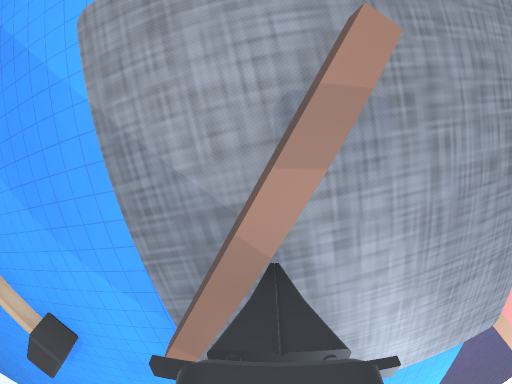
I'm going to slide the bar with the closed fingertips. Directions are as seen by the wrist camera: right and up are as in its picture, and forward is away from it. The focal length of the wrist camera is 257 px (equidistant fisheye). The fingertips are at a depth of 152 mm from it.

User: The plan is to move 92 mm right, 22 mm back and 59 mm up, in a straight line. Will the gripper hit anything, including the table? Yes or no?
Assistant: No
